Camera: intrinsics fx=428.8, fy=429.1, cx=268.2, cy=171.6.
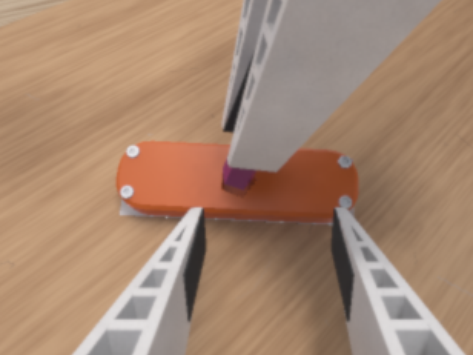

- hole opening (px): (237, 179)
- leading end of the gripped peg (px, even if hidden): (236, 178)
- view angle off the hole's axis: 16.7°
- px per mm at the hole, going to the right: 2.7
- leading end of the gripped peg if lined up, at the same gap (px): (237, 176)
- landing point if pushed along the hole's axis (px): (236, 181)
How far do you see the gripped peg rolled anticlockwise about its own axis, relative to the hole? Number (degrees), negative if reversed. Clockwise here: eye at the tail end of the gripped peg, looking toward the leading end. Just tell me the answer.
8.4
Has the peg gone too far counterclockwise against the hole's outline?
Yes
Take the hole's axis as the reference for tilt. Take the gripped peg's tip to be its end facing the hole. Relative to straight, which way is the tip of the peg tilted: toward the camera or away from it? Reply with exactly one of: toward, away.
toward
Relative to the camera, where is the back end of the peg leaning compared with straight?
Away from the camera
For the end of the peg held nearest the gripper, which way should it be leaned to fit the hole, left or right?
left
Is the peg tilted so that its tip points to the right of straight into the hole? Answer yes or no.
no
